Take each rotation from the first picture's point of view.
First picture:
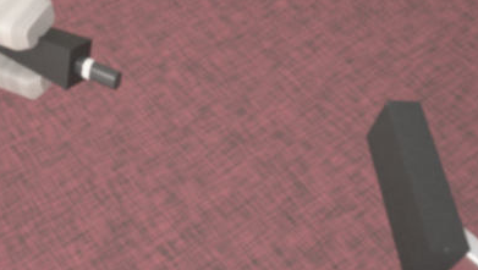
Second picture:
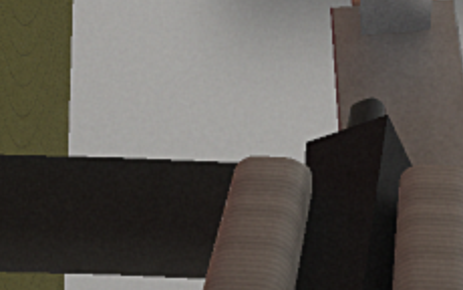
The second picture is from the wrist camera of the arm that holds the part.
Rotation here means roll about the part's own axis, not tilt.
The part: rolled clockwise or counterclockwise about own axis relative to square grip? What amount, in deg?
Clockwise, 24 degrees
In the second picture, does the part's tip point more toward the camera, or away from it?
Away
